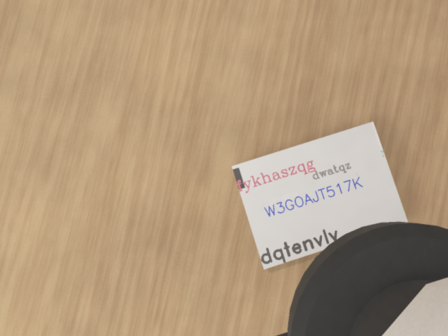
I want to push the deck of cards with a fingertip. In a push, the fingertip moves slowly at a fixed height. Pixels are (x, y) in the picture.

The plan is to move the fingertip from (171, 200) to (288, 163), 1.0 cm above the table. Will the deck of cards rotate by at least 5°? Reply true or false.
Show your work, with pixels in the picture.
In the picture, it goes mostly right.
The center of mass is at (317, 194).
The push's line passes above the center of mass.
Pushing right, above the center of mass, turns it clockwise.
Answer: true
